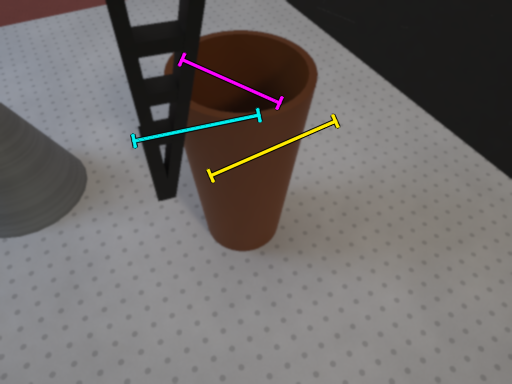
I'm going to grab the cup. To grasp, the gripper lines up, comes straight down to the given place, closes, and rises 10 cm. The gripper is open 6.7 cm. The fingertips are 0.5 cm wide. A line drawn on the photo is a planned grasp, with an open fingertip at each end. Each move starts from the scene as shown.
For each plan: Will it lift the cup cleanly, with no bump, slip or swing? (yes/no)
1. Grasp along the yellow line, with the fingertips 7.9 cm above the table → no
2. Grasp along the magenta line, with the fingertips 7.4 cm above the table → no
